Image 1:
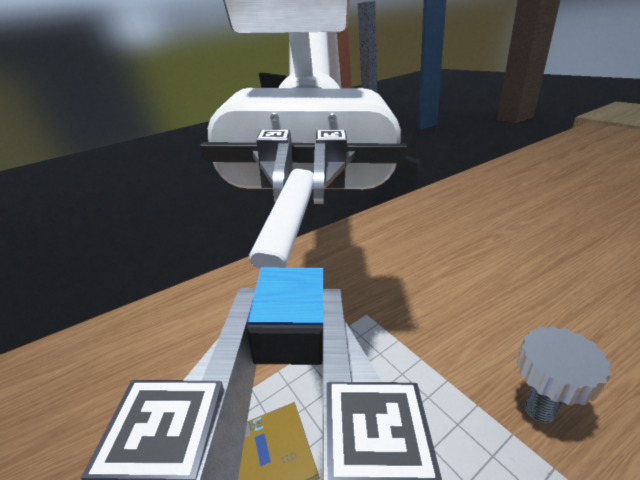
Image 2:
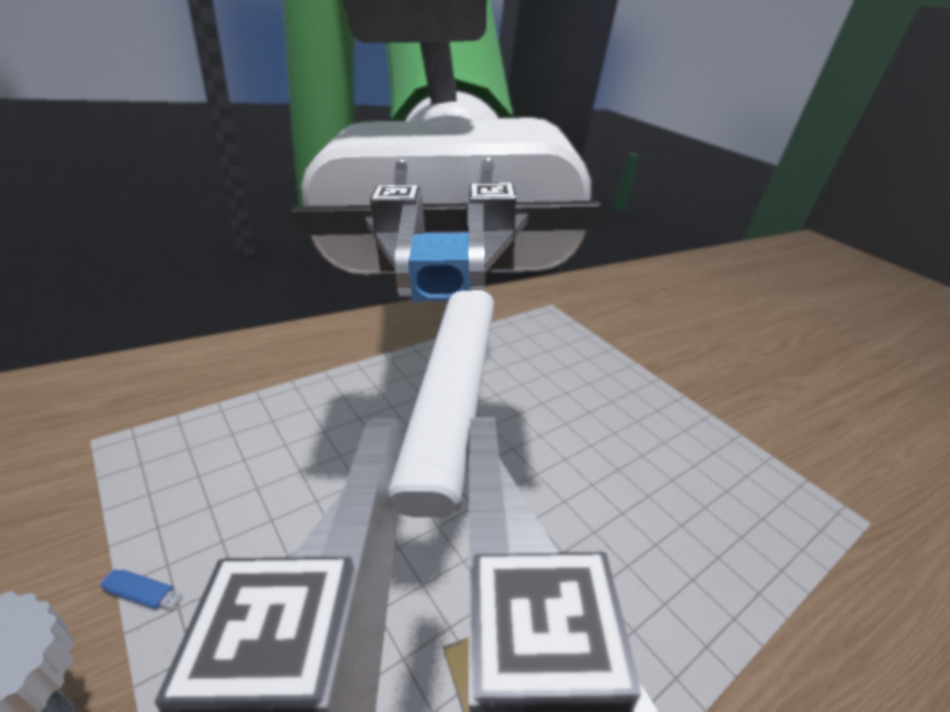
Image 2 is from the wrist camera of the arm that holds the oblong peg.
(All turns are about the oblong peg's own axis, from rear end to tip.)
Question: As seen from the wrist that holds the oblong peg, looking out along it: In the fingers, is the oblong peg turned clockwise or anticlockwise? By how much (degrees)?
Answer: anticlockwise, 6.5°
